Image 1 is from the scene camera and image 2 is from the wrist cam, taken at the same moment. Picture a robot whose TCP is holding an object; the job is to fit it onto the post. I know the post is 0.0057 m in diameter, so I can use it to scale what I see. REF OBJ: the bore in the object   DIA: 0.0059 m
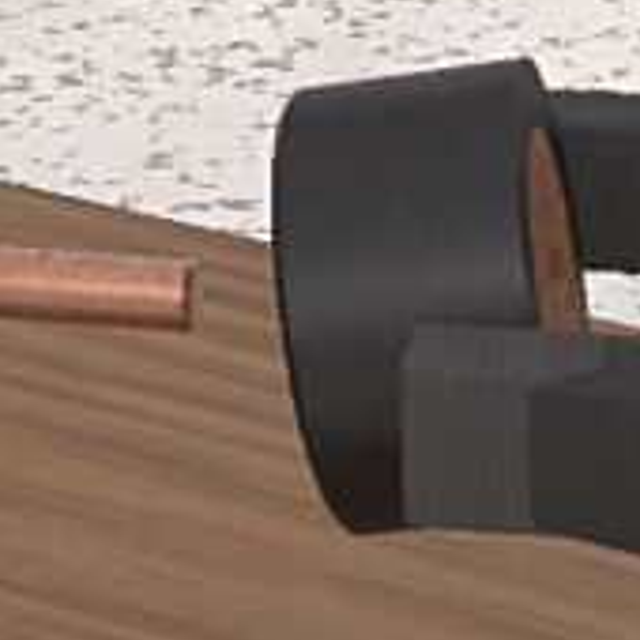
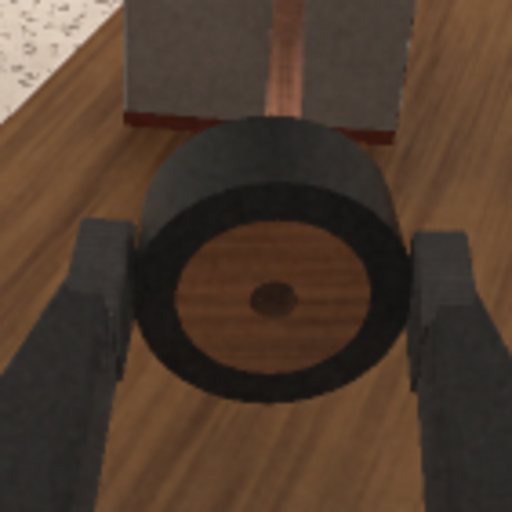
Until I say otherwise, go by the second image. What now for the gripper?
Tilt the object's rear end 4.3° to the left and 10.6° further from the camera, pivoting on its leading end. Move the object 1.5 mm to the right. Then slide it straight on.
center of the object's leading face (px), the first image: (322, 314)
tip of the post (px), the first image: (196, 297)
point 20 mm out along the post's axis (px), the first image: (450, 316)
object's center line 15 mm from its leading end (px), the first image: (514, 289)
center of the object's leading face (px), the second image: (267, 223)
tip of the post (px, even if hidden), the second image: (280, 177)
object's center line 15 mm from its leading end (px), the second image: (272, 285)
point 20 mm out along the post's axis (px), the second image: (275, 273)
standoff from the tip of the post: 10.3 mm
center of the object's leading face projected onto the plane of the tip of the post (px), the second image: (270, 176)
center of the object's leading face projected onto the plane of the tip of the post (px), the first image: (191, 304)
